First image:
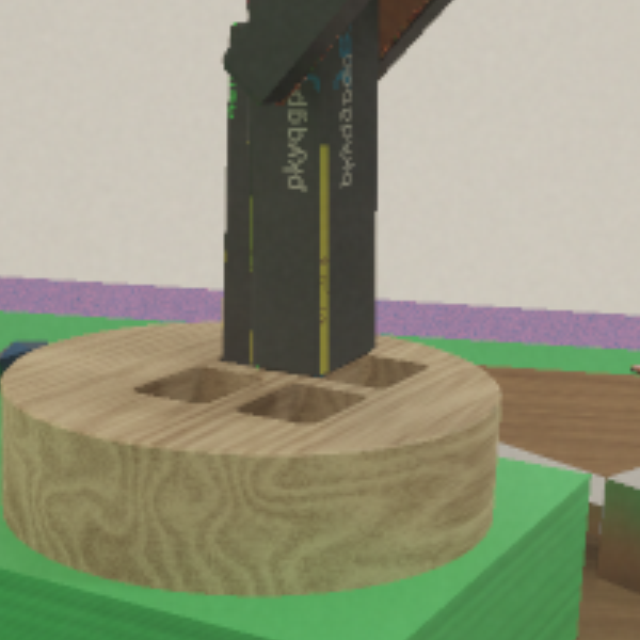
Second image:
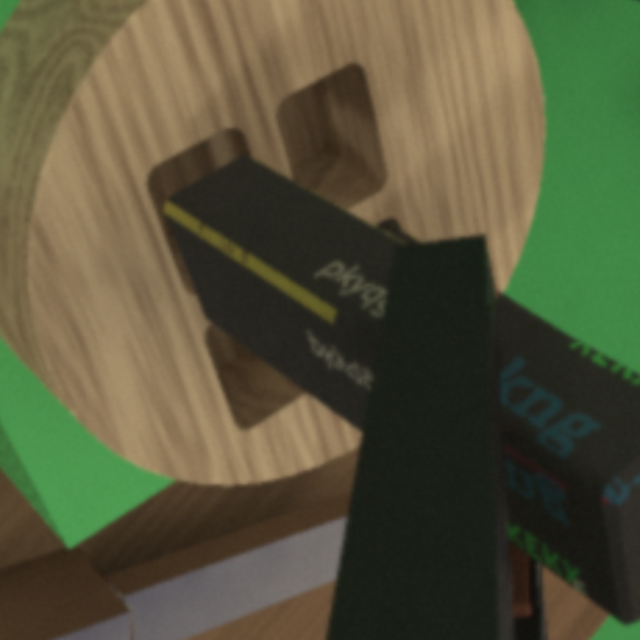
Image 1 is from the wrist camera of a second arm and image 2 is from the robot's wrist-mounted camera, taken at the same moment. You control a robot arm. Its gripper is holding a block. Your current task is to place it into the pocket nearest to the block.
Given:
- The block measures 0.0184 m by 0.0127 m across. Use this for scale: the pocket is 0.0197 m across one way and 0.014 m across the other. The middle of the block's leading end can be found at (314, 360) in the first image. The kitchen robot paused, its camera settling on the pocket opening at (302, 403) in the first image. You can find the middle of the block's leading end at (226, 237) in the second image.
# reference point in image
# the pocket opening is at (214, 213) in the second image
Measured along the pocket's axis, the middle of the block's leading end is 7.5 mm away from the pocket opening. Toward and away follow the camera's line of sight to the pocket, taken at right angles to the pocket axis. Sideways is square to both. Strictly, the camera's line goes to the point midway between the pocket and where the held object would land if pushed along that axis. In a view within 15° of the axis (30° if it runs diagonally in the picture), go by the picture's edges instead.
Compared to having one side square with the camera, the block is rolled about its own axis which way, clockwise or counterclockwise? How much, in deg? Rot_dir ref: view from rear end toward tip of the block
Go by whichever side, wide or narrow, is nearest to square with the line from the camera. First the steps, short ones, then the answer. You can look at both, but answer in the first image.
Across its tip, its midline runs from (283, 355) to (347, 364)
Square to the camera, that would run from (278, 360) to (351, 360)
So it's rolled about 29° clockwise
Final answer: Clockwise, 29°
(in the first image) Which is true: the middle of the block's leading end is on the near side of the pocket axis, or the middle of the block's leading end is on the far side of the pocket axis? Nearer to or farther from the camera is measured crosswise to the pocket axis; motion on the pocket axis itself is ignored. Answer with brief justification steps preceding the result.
The first image: tip at (314, 360), pocket at (302, 403)
The second image: tip at (226, 237), pocket at (214, 213)
Let g be the gap along the axis, d the offset away from the first image's camera, and s the offset to the right in the first image
s ≈ 1.6 mm
In the first image it looks 6.6 mm out along the axis: 0.96 g + 0.28 d = 6.6
In the second image it looks 2.8 mm out along the axis: 0.62 g + 0.78 d - 0.02 s = 2.8
Solving: g = 7.6 mm, d = -2.4 mm
Final answer: Near side
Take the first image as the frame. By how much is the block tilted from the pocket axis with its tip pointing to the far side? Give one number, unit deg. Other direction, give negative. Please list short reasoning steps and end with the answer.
If it were straight, the block would be seen about 76° from end-on
It's seen about 75° from end-on
Its rear end leans 76 - 75 = 1° to the near side, so its tip points to the far side
Final answer: 1
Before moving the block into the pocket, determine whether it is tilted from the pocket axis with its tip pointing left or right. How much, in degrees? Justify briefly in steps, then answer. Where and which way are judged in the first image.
Tip at (314, 360)
30 mm back along its center line: (314, 161)
If it were straight, that would be at (322, 161)
The difference has a component of 8.1 px left
At about 6.88 px/mm, that's 8.1 / 6.88 = 1.2 mm
Its rear end leans asin(1.2 / 30) = 2° that way, so its tip points right
Final answer: Right, 2°
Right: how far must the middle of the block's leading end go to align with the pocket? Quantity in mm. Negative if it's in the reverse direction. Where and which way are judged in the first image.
-1.6
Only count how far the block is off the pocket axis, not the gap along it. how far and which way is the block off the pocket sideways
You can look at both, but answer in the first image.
1.6 mm right
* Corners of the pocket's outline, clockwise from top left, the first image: (229, 410), (294, 382), (371, 396), (311, 426)
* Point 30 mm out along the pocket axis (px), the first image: (310, 209)
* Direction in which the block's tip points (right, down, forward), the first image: [-0.02, 0.97, 0.26]
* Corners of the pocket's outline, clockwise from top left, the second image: (141, 172), (240, 120), (279, 249), (189, 302)
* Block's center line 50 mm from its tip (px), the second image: (506, 419)
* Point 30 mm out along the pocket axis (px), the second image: (355, 315)
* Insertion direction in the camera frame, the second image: [-0.65, -0.45, 0.62]
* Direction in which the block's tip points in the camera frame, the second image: [-0.66, -0.41, 0.63]
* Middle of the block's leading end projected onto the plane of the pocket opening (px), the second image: (194, 214)
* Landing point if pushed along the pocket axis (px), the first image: (312, 407)
